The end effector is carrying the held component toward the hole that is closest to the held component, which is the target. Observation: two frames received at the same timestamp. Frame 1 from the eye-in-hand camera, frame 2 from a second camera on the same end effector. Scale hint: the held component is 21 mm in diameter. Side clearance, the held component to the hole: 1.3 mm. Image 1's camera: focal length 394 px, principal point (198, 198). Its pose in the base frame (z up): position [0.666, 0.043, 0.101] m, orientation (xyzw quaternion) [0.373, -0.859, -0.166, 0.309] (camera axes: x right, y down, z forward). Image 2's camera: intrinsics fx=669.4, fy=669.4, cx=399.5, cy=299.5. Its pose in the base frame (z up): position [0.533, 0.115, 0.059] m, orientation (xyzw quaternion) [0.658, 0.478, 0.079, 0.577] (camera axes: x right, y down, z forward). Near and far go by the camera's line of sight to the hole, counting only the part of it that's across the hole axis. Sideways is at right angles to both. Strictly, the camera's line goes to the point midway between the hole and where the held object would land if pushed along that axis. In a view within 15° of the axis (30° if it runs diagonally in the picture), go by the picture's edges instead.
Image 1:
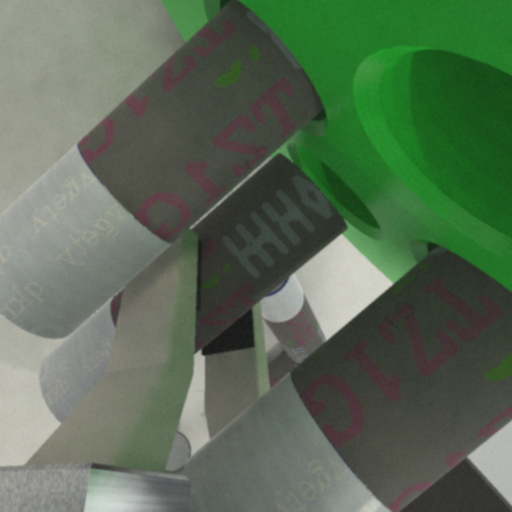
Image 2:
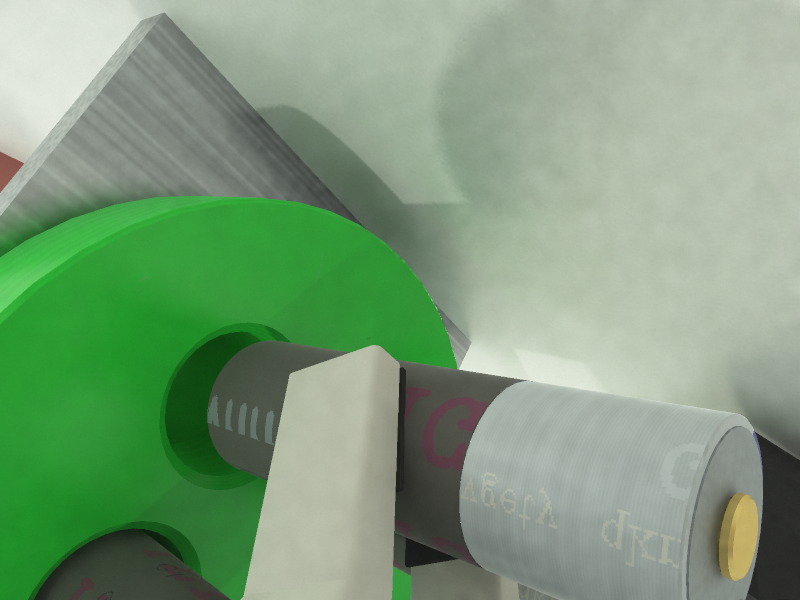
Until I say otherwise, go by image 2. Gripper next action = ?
Tilt the held component's back end 4° toward the bottom of the picture, pivoting on its tip. Shift the held component 2 mm toward the bottom of the picture and 3 mm to the near side. Then slide it straight in.
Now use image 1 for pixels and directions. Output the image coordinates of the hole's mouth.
(331, 191)
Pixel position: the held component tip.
(312, 189)
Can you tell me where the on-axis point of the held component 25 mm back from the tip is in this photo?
(222, 266)
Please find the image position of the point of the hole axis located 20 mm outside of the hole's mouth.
(259, 255)
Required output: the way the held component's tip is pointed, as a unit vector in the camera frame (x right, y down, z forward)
[0.74, -0.66, -0.13]
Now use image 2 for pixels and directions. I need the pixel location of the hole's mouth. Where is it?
(239, 406)
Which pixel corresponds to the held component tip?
(265, 405)
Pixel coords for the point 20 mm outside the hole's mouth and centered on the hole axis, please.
(319, 439)
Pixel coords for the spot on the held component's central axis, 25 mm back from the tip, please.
(373, 435)
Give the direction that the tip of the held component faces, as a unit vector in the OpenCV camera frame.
[-0.72, -0.05, 0.69]
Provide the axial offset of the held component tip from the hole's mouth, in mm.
3
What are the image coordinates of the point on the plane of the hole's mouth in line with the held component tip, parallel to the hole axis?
(255, 401)
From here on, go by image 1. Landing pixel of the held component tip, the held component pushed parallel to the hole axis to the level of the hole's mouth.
(322, 180)
